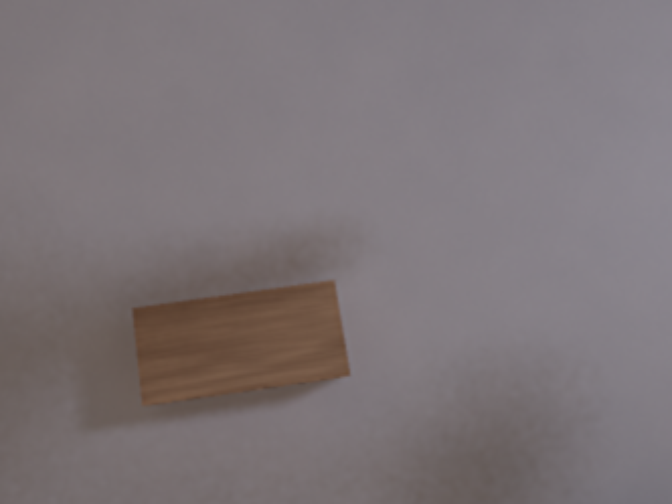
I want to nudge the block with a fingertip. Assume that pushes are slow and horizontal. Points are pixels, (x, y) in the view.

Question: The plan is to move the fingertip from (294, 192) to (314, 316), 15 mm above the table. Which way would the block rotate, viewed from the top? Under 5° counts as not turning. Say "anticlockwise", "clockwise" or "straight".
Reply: clockwise

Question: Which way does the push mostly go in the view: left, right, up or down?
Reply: down
